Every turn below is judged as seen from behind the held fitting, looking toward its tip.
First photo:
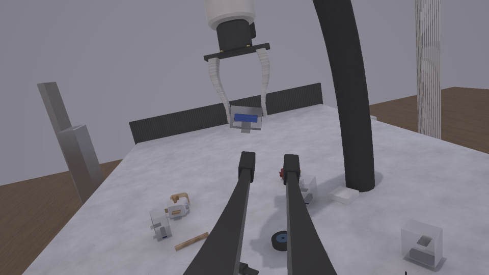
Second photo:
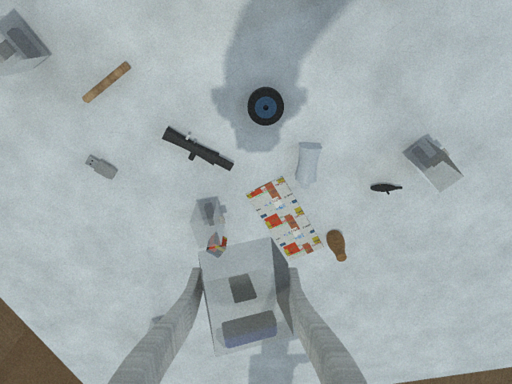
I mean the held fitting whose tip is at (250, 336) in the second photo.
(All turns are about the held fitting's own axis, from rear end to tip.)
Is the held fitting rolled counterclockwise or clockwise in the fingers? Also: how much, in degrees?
Counterclockwise, 14°
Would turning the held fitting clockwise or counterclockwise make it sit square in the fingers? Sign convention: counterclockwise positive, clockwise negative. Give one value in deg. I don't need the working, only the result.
-14
